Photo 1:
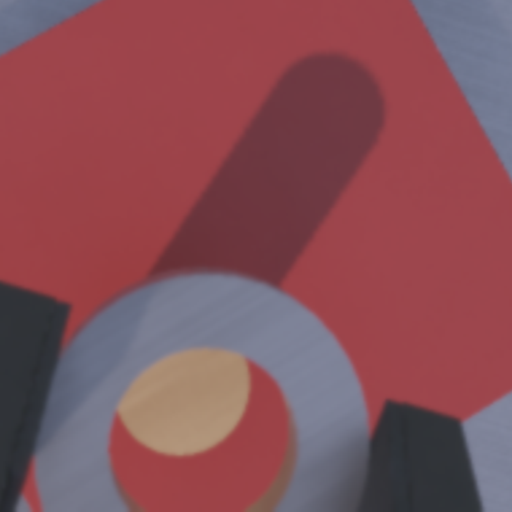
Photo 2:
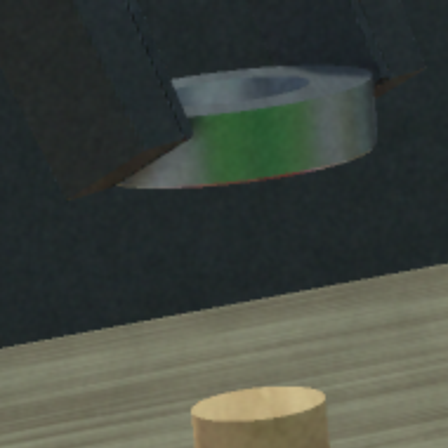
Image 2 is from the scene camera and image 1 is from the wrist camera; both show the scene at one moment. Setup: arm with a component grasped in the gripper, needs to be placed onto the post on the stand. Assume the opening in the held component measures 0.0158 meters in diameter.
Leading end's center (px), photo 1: [198, 430]
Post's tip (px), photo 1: [182, 384]
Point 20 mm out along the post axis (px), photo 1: [195, 421]
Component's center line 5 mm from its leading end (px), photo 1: [202, 442]
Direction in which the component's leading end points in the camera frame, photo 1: [-0.13, 0.13, 0.98]
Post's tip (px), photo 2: [258, 403]
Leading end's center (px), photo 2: [235, 159]
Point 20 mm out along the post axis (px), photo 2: [239, 206]
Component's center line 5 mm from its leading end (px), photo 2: [231, 108]
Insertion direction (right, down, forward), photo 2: [0.13, 0.92, 0.36]
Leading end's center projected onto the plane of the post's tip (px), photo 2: [258, 403]
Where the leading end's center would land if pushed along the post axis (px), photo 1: [182, 384]
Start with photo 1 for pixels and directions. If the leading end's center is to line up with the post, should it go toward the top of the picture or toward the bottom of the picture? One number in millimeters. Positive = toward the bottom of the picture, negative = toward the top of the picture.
0.0
